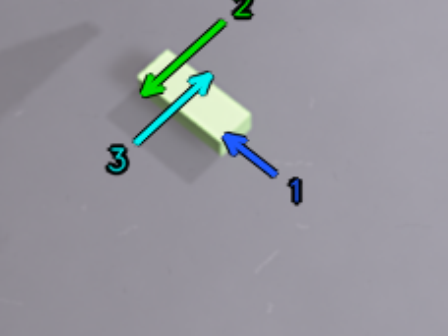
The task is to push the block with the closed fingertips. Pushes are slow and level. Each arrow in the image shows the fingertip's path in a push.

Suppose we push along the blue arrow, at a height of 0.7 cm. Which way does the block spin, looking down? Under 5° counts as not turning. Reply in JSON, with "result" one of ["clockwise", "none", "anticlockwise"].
{"result": "none"}
